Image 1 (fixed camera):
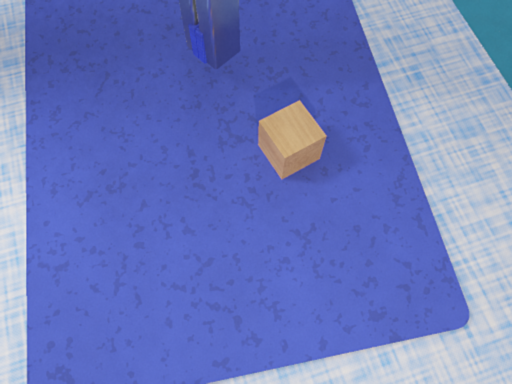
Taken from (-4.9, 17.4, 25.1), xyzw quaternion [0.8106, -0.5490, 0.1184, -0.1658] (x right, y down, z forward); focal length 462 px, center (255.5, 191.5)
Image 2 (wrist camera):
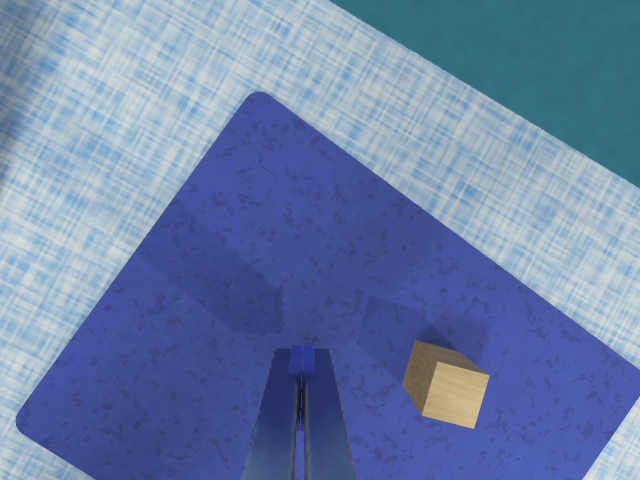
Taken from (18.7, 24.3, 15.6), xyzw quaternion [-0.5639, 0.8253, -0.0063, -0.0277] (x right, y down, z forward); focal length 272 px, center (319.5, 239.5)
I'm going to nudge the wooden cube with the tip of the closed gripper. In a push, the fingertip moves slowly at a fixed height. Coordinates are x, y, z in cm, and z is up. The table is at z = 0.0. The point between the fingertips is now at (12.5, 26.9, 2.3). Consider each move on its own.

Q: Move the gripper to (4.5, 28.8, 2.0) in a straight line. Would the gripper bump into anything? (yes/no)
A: no

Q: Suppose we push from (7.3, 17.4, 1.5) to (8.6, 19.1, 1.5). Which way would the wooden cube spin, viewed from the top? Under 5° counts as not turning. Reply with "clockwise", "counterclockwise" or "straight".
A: counterclockwise

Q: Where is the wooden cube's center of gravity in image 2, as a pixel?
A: (441, 380)
